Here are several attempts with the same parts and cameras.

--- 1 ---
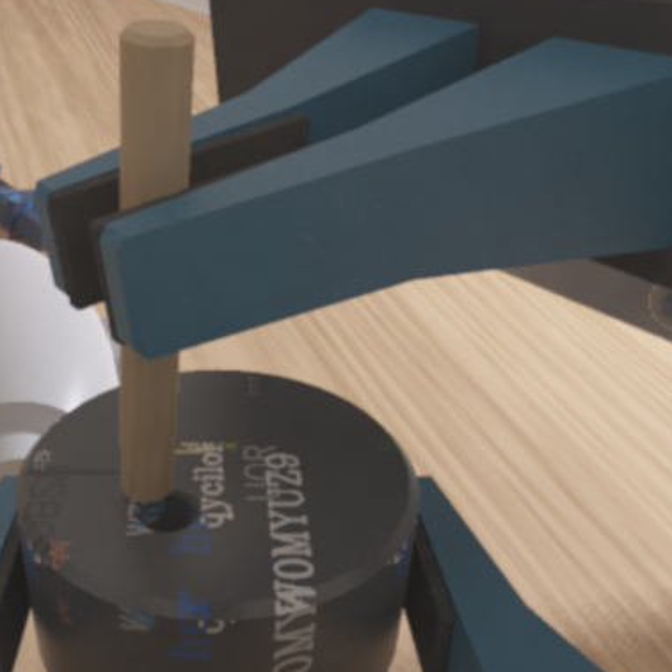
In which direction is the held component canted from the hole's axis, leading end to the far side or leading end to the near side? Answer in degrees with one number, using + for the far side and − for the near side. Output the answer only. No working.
6

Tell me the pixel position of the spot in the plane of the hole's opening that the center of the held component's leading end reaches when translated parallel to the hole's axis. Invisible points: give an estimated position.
[147, 490]

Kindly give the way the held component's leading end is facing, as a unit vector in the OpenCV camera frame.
[-0.07, 0.79, 0.61]

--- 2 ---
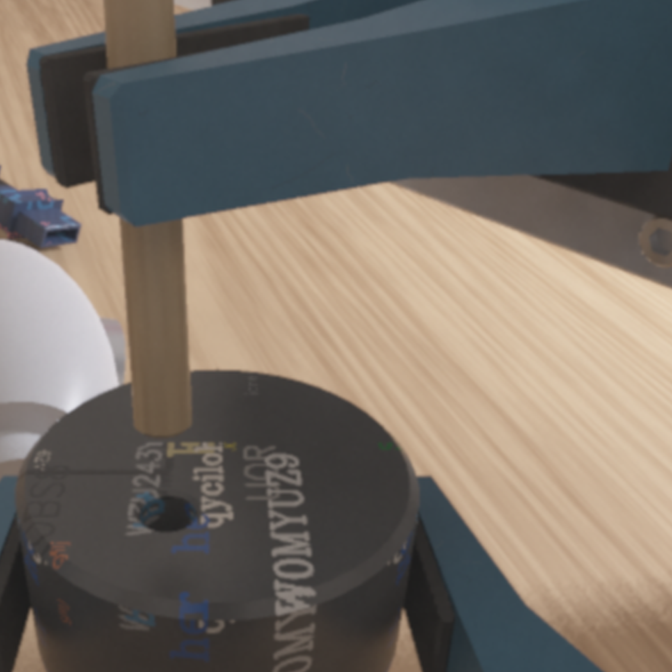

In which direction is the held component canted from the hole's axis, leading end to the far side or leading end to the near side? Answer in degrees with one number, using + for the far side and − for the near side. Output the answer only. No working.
-8

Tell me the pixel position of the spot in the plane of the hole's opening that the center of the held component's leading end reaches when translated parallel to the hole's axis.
[166, 510]

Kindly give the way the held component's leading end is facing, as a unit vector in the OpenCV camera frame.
[0.03, 0.92, 0.40]

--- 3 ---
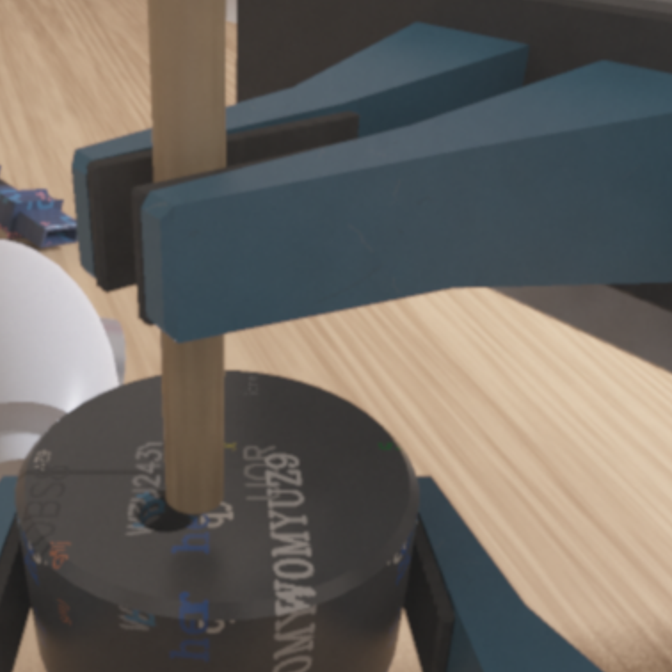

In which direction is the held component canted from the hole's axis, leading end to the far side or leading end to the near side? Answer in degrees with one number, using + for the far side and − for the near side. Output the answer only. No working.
0

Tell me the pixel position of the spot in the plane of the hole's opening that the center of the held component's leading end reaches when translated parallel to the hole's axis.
[195, 530]

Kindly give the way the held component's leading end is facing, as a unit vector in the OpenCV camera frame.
[0.00, 0.85, 0.52]

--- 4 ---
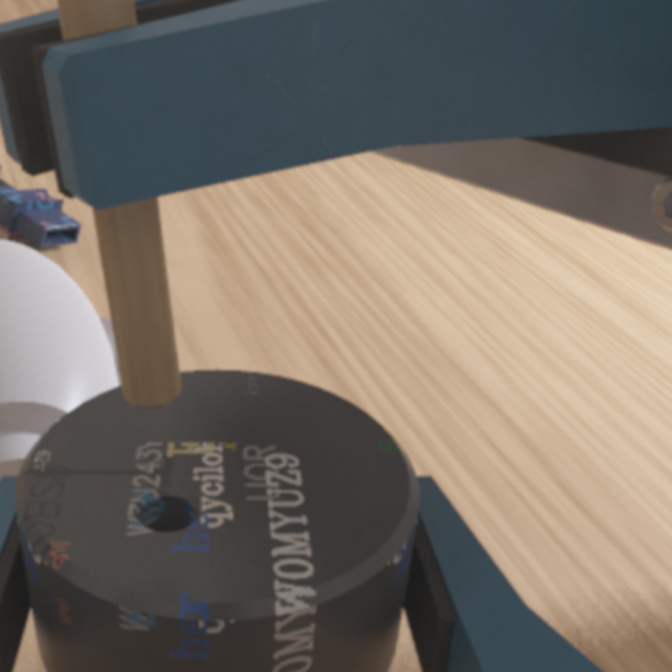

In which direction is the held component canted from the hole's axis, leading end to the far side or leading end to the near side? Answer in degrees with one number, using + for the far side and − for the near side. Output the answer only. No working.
2

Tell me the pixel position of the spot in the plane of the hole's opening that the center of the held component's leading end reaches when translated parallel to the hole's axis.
[158, 505]

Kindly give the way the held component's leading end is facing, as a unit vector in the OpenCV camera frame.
[0.08, 0.83, 0.55]

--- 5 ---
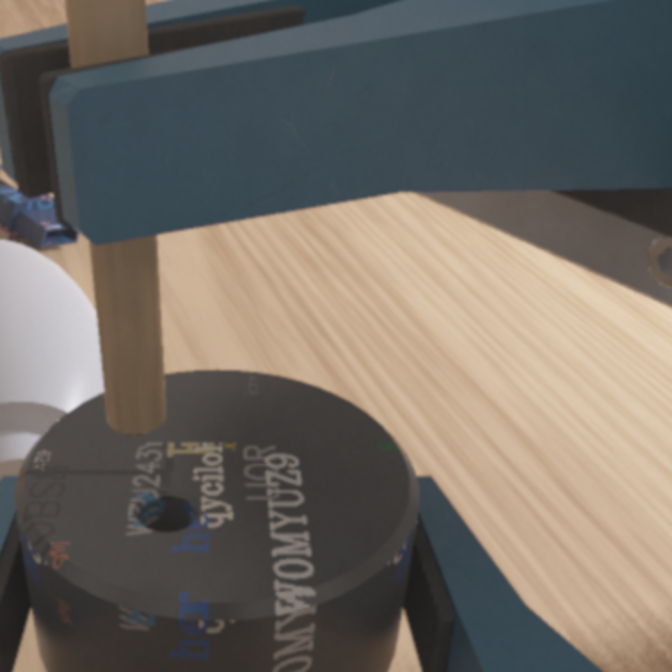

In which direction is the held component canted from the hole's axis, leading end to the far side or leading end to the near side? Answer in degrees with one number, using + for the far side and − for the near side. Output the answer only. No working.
4

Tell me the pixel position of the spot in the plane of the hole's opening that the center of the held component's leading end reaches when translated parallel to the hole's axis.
[142, 521]

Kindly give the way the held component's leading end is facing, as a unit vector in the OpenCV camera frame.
[0.01, 0.82, 0.57]

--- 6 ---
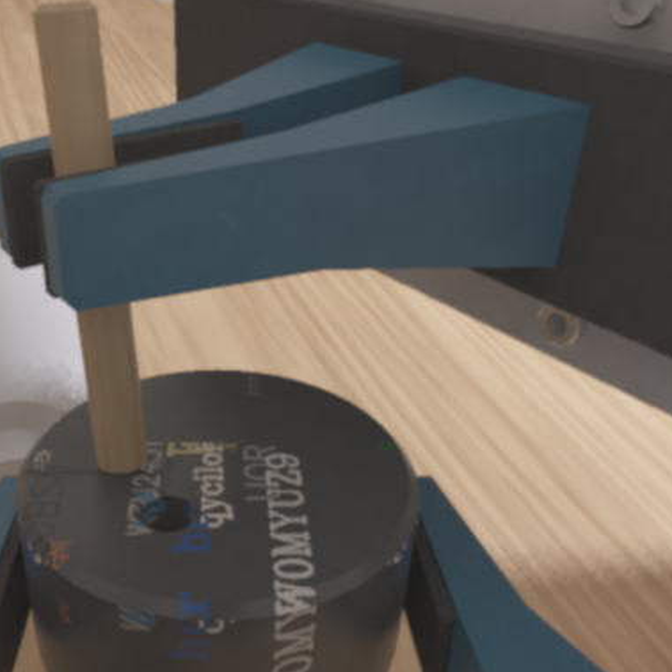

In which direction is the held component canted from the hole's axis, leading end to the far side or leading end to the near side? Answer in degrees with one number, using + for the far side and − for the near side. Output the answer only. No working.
-5

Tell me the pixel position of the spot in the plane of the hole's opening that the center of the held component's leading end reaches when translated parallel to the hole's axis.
[123, 467]

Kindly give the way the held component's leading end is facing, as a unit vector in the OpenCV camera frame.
[0.06, 0.89, 0.45]

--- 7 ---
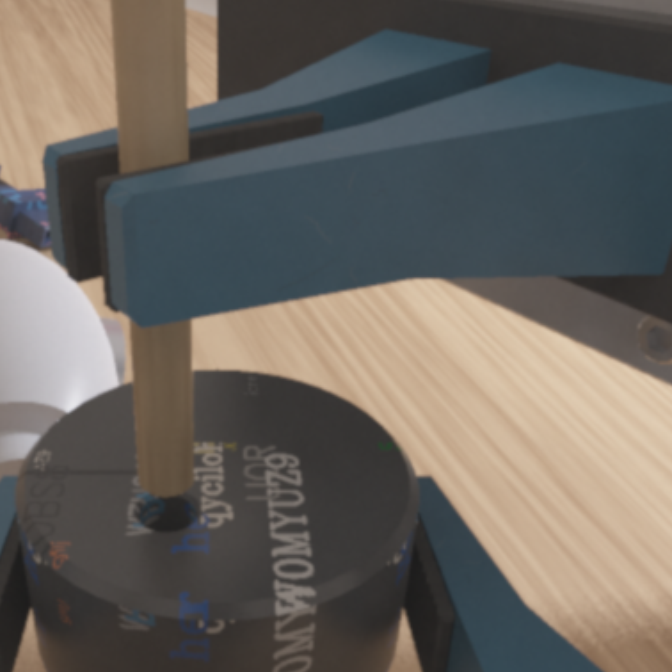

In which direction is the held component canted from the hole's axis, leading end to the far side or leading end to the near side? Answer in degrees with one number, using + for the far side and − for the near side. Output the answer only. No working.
0

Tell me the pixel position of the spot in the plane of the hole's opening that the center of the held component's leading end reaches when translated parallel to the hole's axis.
[167, 510]

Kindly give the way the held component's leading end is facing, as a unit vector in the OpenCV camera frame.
[0.00, 0.85, 0.52]

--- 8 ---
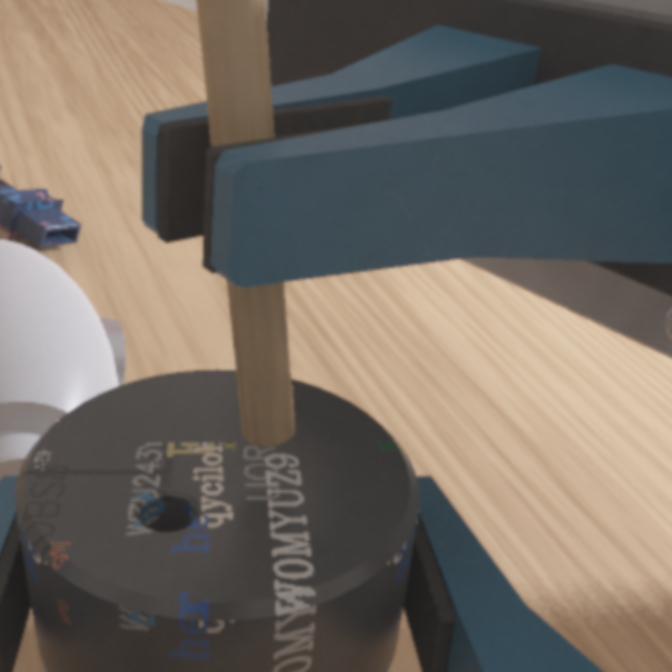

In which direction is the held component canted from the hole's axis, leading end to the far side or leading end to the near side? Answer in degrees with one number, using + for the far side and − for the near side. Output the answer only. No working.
-1

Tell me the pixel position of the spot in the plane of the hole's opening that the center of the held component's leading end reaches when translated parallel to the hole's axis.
[267, 471]

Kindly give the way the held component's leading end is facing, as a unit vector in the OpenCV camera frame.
[0.10, 0.86, 0.51]
